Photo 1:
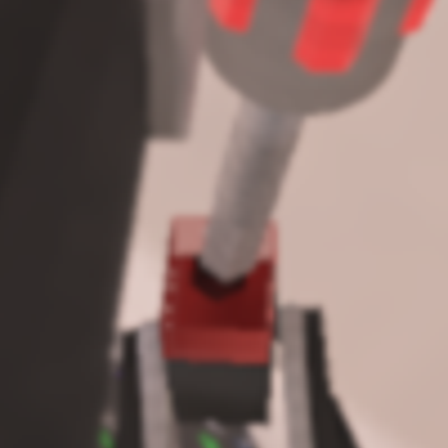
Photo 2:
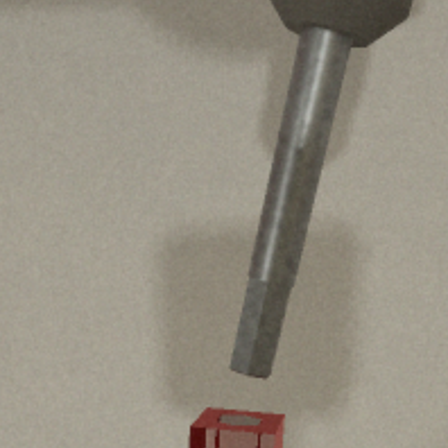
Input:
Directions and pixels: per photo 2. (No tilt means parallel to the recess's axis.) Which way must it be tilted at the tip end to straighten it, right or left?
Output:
right
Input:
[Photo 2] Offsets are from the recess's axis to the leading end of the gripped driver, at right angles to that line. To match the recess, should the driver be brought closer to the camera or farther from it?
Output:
Farther
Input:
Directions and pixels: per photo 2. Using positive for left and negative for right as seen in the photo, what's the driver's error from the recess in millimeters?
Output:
-1 mm
